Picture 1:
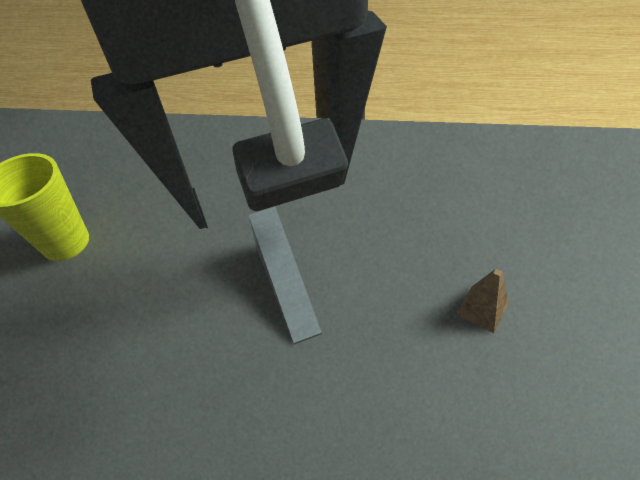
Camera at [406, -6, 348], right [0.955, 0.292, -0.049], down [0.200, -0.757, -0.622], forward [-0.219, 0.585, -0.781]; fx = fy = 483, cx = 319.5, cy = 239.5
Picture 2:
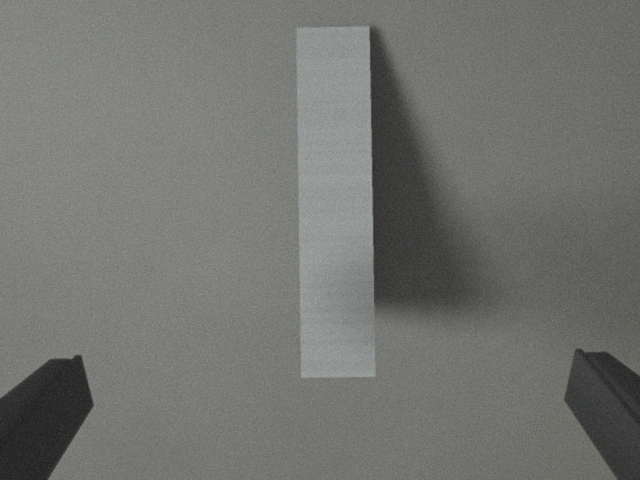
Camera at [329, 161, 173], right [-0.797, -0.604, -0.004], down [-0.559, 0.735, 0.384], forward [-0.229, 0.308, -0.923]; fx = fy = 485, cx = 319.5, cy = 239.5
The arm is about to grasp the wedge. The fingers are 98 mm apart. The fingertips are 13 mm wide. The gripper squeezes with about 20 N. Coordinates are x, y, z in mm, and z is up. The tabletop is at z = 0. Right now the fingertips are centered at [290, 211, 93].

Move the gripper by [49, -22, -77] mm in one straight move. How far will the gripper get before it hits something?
All the way

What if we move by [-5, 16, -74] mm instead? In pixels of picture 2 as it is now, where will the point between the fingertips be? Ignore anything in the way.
[308, 278]

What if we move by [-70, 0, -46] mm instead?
[495, 391]

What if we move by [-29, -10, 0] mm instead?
[465, 413]

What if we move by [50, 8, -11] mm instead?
[109, 246]
